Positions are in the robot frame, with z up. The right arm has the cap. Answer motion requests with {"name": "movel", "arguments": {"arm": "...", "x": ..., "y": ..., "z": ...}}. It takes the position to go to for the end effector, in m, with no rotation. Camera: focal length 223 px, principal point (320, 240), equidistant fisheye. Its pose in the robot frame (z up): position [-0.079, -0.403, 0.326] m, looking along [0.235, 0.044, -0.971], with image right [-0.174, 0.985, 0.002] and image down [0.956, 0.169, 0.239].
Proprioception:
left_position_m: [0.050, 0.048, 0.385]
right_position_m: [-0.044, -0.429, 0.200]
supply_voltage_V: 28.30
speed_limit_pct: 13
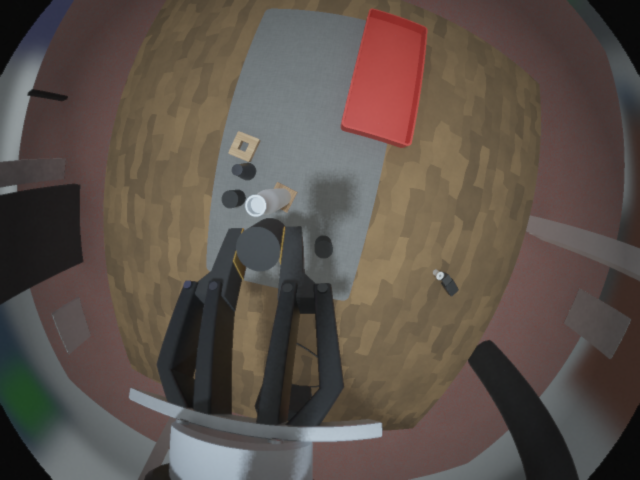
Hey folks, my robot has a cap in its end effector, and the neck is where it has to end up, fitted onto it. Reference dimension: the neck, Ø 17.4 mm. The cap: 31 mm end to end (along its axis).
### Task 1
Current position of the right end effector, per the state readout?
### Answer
[-0.044, -0.429, 0.200]
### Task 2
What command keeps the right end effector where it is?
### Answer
{"name": "movel", "arguments": {"arm": "right", "x": -0.044, "y": -0.429, "z": 0.200}}
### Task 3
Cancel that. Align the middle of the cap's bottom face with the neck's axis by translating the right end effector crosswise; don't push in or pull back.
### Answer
{"name": "movel", "arguments": {"arm": "right", "x": -0.057, "y": -0.451, "z": 0.200}}
